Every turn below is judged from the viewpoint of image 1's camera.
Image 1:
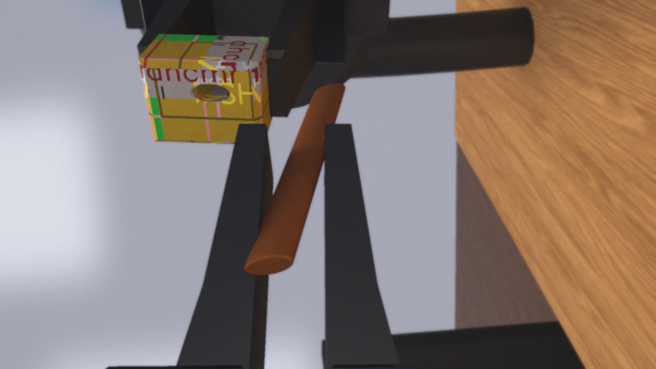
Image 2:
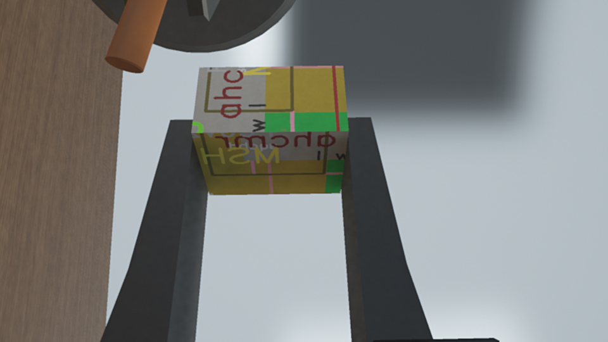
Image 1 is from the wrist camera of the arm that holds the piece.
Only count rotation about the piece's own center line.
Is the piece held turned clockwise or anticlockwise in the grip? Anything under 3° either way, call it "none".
Anticlockwise
